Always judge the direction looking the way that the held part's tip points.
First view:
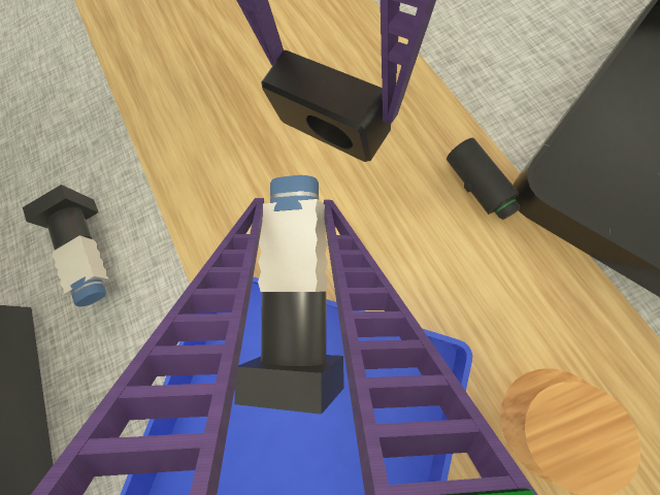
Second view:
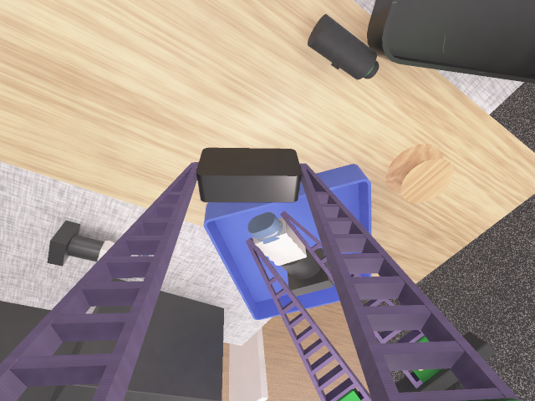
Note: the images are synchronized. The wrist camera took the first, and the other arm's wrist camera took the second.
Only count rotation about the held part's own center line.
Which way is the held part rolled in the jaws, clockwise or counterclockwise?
Counterclockwise
